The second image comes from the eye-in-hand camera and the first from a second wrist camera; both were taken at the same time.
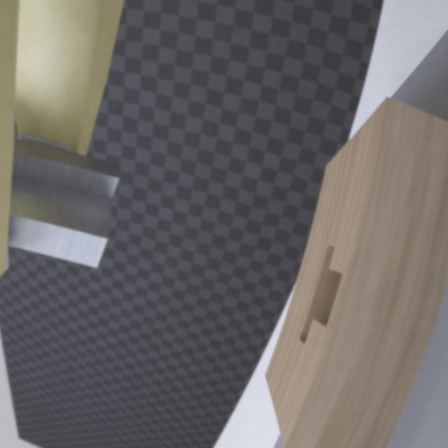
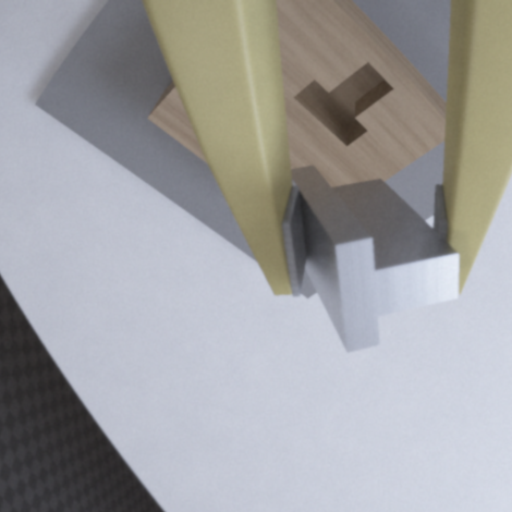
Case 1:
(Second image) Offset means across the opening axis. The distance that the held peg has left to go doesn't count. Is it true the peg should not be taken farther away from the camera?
Yes

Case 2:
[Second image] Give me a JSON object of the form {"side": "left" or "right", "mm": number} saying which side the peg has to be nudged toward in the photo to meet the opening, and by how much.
{"side": "right", "mm": 3.2}

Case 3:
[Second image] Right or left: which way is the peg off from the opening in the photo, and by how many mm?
Left, 3.2 mm

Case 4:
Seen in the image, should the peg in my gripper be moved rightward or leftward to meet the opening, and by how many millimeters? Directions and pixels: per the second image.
Rightward, 3.2 mm

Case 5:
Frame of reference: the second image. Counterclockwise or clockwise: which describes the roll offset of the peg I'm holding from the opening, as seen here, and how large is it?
Clockwise, 39.2°.

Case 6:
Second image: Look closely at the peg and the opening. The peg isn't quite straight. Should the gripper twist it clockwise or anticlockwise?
anticlockwise

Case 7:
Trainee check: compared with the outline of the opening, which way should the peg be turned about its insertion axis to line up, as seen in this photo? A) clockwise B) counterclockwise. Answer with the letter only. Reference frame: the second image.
B

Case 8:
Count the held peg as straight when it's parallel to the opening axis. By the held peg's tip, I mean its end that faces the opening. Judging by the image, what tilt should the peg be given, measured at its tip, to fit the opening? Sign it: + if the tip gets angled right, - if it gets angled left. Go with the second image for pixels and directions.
16.1°

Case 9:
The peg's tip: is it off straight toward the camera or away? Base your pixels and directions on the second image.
Away, by 14.5°.
